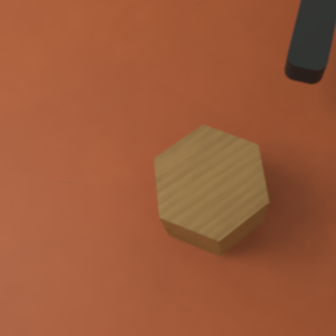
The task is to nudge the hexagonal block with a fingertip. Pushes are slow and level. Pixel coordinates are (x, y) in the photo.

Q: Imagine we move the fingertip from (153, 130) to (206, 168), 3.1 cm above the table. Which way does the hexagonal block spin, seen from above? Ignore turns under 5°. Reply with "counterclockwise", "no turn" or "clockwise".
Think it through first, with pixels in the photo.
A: In the photo, it goes mostly right.
The center of mass is at (211, 192). Projected to the push's height, it's at (210, 186).
The push's line passes above the center of mass.
Pushing right, above the center of mass, turns it clockwise.
Answer: clockwise
